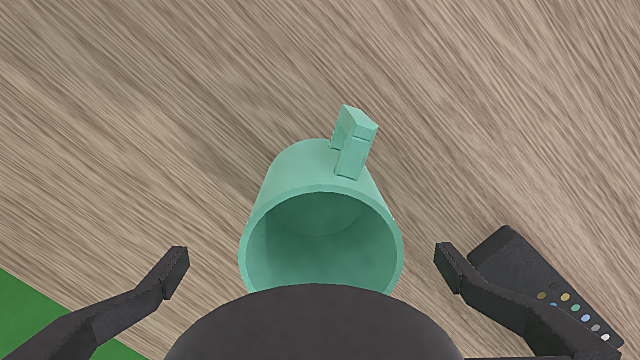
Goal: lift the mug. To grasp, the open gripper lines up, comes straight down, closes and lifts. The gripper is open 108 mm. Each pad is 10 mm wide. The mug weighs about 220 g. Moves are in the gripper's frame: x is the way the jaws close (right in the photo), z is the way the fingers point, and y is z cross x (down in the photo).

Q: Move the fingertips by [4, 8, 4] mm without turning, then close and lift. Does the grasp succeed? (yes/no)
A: no

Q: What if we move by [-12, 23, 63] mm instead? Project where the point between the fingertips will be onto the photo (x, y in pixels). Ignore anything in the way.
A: [293, 229]

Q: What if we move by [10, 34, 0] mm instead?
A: [334, 314]
